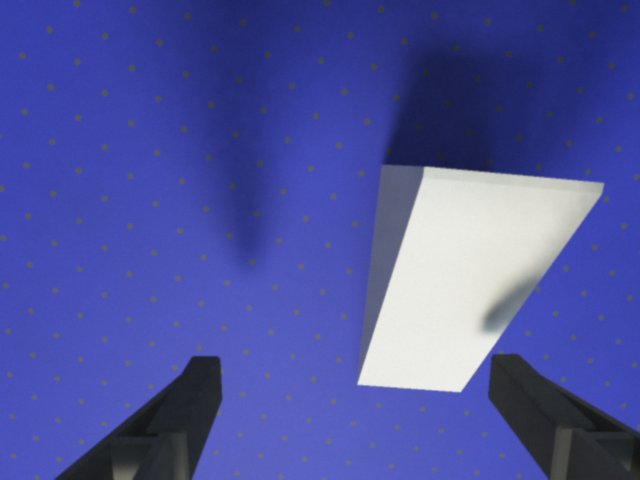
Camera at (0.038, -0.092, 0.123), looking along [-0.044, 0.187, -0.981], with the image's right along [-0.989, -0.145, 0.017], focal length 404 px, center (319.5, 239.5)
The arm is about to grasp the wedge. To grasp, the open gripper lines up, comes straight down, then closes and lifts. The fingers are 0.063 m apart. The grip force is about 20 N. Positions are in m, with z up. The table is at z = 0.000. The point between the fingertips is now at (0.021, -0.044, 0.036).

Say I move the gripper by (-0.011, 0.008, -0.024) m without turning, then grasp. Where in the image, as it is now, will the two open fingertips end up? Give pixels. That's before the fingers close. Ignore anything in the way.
(274, 365) and (484, 364)

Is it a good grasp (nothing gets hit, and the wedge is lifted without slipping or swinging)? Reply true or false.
false
